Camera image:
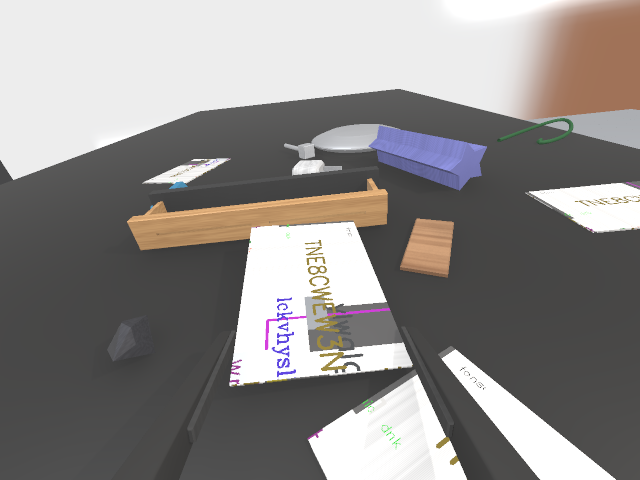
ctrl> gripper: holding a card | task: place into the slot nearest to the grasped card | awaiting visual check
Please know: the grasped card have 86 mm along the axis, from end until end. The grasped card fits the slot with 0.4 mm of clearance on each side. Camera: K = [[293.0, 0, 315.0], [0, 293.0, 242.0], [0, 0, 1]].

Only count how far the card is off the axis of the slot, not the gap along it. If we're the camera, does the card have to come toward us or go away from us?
away from us
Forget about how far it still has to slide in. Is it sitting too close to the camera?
Yes
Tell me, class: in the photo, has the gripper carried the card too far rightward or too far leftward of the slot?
It has carried it too far leftward.
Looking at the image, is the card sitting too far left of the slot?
Yes
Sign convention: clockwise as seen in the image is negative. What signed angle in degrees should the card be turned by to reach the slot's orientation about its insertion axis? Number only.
5
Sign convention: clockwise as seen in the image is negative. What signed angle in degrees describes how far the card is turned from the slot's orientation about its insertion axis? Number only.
-5
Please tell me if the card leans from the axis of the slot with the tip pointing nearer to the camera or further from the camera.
Nearer
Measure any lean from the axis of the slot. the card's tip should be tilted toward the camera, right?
no
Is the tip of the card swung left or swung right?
It's swung left.
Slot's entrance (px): [317, 217]
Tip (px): [303, 224]
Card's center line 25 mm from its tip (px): [306, 252]
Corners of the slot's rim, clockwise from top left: [270, 221], [364, 211], [364, 213], [270, 223]
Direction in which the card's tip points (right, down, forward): [-0.10, -0.57, 0.82]
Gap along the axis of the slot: 9.8 mm
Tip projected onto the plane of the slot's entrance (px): [303, 216]
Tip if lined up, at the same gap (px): [318, 225]
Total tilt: 6 degrees
